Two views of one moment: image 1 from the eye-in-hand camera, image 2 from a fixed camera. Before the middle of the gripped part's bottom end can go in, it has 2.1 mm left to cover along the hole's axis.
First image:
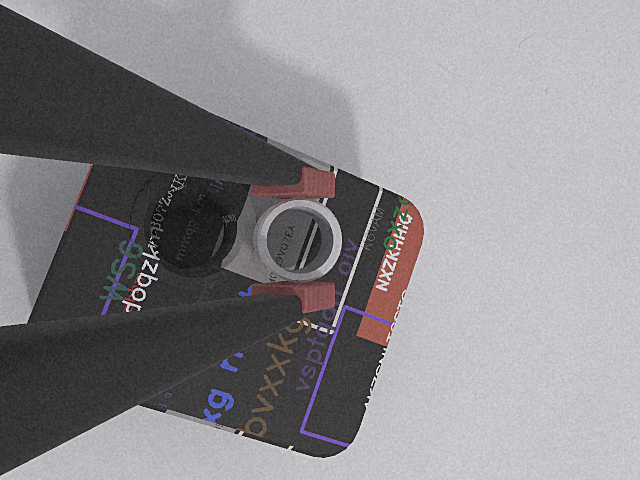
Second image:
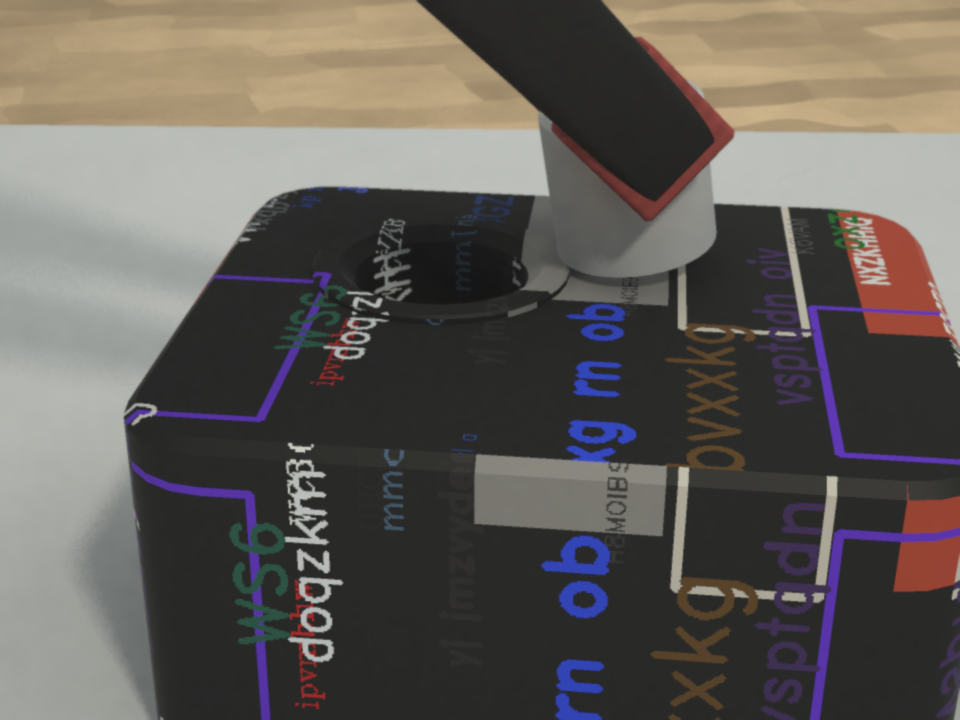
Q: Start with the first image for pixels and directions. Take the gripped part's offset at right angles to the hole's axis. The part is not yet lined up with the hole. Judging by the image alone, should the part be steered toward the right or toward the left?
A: Toward the left

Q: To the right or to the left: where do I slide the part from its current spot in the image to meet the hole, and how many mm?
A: To the left, 28 mm
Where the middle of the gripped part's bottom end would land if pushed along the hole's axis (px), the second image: [635, 253]
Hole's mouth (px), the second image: [441, 261]
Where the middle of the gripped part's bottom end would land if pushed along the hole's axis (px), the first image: [289, 239]
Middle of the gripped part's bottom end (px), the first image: [291, 239]

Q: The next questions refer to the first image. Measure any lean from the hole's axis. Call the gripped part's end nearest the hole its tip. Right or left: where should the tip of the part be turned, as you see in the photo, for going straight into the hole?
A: left

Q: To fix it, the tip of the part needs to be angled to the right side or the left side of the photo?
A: It needs to be angled to the left side.
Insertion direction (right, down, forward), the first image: [-0.32, 0.00, 0.95]
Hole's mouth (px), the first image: [195, 227]
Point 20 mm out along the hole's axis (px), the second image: [440, 124]
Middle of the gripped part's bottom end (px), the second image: [636, 240]

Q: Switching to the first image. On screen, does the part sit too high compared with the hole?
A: No
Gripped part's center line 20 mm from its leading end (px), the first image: [299, 240]
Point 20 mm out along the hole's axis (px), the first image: [207, 225]

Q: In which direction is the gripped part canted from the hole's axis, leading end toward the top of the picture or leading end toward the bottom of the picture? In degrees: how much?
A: Up, 1°
